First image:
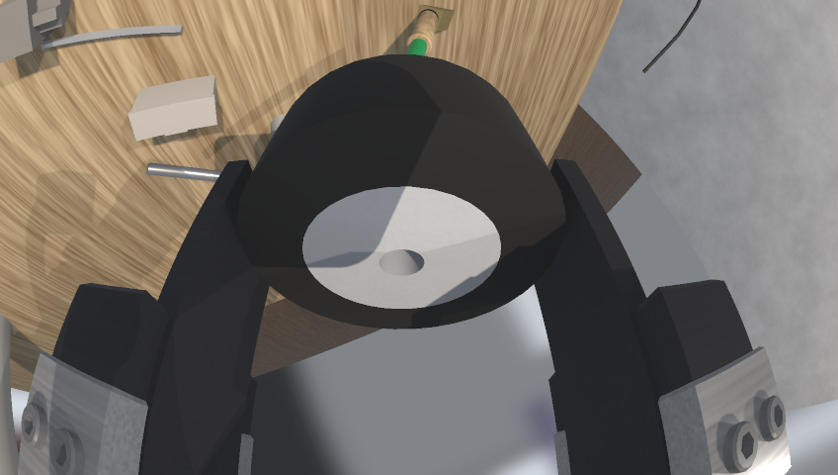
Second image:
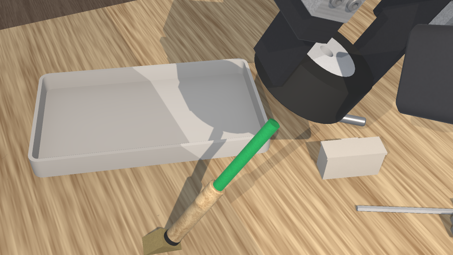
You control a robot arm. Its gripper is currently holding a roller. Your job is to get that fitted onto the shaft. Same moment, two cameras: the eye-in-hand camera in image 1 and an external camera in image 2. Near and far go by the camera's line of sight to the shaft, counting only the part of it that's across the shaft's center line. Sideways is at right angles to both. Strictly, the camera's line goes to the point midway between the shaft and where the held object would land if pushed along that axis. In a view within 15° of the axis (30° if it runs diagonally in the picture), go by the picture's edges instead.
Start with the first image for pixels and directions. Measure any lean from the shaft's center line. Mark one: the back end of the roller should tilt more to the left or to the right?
left
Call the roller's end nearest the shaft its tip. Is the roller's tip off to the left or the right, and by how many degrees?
The left, 7°
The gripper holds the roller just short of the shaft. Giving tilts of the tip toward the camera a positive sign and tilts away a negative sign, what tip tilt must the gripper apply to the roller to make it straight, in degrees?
+6°
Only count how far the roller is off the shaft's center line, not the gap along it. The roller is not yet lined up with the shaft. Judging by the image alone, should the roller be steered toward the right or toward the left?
Toward the left
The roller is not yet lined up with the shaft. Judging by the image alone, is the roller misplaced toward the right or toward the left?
Toward the right
